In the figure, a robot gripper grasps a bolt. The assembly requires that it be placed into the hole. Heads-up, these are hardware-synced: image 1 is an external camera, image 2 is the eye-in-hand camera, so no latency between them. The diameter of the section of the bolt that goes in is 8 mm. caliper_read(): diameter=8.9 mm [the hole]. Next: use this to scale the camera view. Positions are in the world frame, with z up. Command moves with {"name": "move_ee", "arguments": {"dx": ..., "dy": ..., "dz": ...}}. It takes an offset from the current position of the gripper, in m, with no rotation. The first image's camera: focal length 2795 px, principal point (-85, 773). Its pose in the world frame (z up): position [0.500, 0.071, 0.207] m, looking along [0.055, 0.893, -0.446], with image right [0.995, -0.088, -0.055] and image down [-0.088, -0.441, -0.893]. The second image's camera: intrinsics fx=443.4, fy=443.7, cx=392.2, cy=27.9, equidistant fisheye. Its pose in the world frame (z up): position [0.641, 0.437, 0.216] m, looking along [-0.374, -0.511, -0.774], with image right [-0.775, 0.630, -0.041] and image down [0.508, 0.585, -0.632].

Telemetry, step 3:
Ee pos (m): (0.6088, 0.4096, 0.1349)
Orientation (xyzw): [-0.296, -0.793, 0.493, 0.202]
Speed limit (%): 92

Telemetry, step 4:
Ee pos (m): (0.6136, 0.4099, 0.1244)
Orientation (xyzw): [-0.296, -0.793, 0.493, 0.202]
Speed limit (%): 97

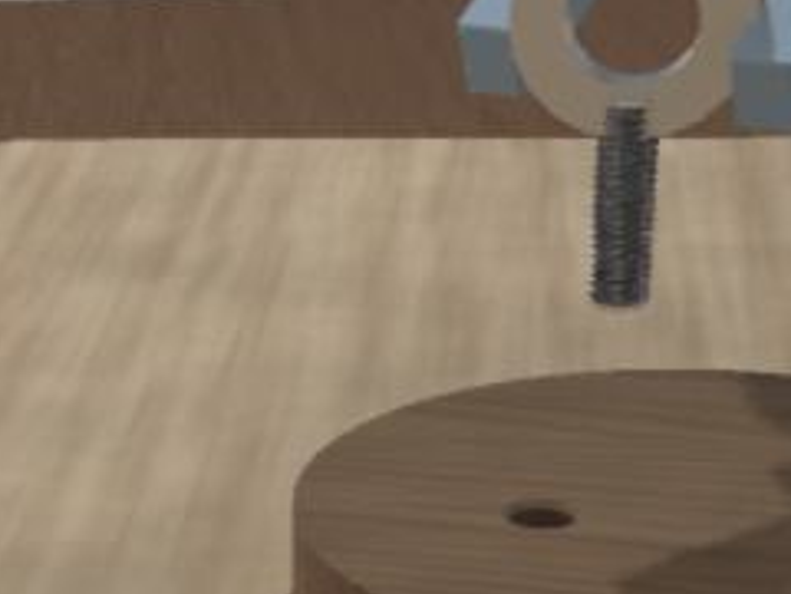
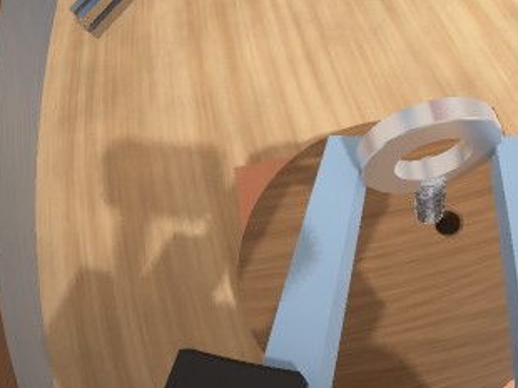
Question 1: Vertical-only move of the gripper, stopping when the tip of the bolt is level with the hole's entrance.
{"name": "move_ee", "arguments": {"dx": 0.0000, "dy": 0.0000, "dz": -0.0294}}
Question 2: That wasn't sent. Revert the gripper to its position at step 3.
{"name": "move_ee", "arguments": {"dx": -0.0048, "dy": -0.0003, "dz": 0.0105}}
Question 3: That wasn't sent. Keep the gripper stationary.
{"name": "move_ee", "arguments": {"dx": 0.0000, "dy": 0.0000, "dz": 0.0000}}
